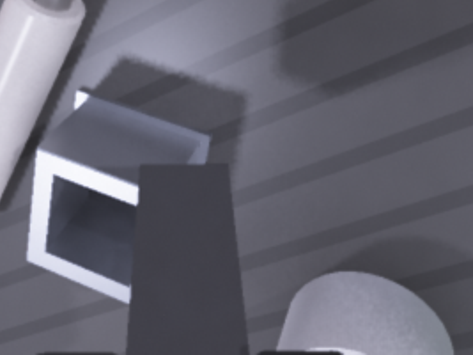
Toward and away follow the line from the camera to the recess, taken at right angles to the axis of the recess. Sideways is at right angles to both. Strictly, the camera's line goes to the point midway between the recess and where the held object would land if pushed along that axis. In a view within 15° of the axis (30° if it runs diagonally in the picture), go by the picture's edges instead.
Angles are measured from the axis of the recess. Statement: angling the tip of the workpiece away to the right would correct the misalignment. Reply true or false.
true
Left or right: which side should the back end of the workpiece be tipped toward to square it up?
Left
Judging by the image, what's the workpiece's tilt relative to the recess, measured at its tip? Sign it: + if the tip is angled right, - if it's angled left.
-19°
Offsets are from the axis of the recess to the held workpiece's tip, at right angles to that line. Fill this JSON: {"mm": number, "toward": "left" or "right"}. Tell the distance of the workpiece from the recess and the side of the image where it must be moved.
{"mm": 11.7, "toward": "left"}
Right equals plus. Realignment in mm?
-11.7 mm
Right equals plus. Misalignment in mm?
11.7 mm
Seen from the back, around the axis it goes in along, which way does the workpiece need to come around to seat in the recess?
Clockwise
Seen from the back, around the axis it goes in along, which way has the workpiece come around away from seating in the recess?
Counterclockwise
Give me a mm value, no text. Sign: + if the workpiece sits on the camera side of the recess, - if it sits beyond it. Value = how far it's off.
29.2
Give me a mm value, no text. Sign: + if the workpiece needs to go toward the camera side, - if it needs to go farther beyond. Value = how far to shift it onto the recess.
-29.2
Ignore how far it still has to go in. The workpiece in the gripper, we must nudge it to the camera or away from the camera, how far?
Away from the camera, 29.2 mm.
